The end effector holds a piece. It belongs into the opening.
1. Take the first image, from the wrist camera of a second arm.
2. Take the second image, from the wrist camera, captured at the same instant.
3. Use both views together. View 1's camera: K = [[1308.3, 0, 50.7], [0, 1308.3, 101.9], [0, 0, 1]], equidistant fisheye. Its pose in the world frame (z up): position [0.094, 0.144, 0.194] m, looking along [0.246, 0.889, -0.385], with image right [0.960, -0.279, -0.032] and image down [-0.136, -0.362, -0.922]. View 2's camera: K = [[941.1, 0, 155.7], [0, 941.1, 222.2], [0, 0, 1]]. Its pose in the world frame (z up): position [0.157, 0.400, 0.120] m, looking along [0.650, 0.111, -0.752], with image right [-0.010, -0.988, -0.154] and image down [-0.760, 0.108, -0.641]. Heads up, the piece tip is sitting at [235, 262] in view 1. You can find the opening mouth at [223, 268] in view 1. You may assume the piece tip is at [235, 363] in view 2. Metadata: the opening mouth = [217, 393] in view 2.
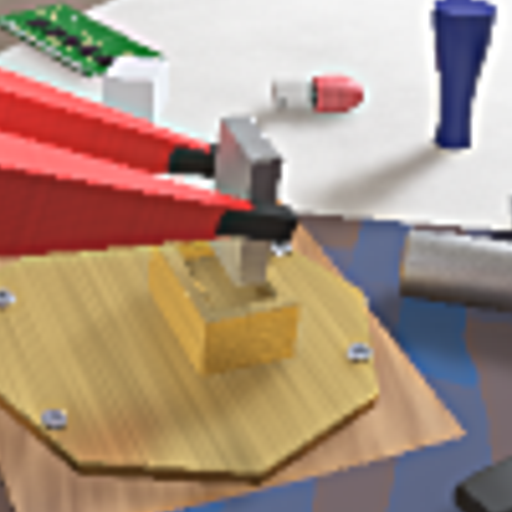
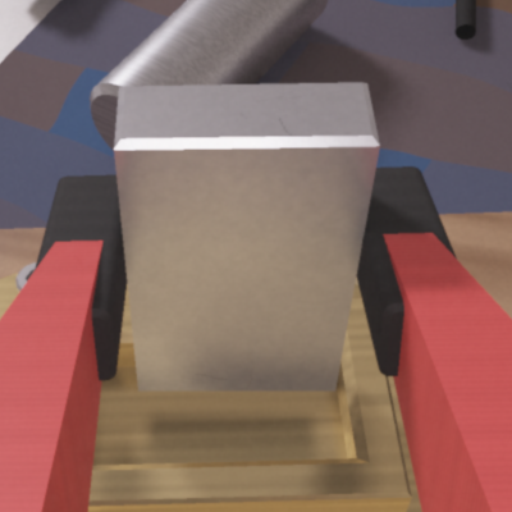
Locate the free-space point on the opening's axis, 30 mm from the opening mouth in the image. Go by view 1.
[232, 167]
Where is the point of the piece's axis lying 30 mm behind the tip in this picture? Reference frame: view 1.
[248, 159]
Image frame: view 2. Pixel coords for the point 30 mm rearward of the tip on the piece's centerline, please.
[242, 167]
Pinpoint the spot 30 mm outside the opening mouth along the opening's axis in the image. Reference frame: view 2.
[220, 216]
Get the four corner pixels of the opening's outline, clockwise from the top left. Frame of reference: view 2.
[91, 338], [337, 331], [357, 453], [86, 461]
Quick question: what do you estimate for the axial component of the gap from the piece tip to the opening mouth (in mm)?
2.8 mm
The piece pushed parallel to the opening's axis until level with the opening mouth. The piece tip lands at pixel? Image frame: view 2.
[234, 377]
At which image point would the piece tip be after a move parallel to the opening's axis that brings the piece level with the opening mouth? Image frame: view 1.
[234, 271]
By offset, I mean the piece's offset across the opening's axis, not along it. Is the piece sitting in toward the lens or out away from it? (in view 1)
in
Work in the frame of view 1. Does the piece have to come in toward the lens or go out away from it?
out
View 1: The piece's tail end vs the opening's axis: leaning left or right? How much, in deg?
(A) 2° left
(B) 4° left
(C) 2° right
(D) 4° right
C
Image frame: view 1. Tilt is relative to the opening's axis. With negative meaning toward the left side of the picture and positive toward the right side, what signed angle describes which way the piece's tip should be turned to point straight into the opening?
+2°
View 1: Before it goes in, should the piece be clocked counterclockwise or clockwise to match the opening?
counterclockwise
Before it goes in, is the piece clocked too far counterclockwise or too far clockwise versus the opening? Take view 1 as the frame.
clockwise
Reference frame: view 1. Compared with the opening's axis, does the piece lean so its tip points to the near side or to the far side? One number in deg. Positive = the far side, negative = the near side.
-1
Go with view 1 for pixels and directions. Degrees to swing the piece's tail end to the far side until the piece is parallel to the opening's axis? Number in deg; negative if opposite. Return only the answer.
-1
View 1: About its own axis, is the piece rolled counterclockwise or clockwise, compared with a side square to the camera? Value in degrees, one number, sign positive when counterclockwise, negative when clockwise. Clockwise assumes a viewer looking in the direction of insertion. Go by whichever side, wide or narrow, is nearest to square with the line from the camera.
26
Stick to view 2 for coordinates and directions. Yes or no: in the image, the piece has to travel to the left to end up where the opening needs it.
Yes
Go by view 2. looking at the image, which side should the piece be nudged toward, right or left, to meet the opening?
left
